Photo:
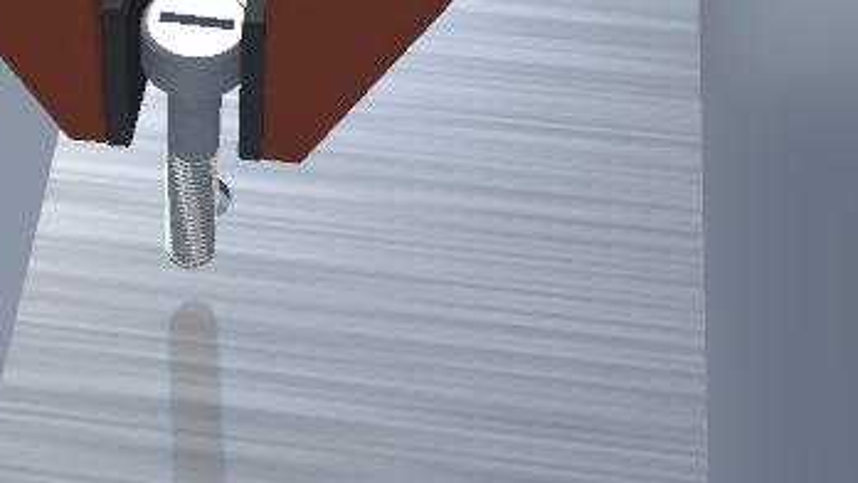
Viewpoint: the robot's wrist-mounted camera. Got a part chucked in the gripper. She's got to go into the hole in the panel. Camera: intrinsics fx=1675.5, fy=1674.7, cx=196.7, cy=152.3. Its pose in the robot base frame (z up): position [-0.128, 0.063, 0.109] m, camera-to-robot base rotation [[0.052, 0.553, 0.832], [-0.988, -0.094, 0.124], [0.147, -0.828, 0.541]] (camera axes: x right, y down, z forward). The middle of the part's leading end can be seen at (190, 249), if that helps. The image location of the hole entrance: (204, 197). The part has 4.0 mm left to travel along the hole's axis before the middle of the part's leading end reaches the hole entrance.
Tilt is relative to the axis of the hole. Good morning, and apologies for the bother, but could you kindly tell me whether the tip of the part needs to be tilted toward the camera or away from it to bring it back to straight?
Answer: Away
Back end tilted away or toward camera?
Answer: away
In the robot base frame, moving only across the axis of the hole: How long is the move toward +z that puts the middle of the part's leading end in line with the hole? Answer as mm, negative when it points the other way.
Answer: 8.8
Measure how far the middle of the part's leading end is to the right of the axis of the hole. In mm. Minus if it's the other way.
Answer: -1.8
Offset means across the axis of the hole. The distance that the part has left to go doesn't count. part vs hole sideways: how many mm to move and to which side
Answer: 1.8 mm, right
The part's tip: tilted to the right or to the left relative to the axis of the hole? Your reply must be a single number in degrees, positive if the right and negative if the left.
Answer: -3
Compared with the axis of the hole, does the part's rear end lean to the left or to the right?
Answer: Right
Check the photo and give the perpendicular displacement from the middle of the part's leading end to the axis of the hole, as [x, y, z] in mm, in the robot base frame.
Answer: [0.0, 0.0, 8.8]
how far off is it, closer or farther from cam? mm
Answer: closer, 8.6 mm
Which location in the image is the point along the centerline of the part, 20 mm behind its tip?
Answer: (194, 117)
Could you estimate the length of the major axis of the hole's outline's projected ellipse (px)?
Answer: 52
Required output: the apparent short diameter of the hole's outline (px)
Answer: 44
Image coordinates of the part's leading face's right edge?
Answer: (214, 249)
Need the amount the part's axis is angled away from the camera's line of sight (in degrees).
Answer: 37
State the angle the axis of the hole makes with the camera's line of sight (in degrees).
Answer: 32
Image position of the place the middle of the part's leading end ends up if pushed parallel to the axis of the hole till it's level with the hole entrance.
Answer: (192, 269)
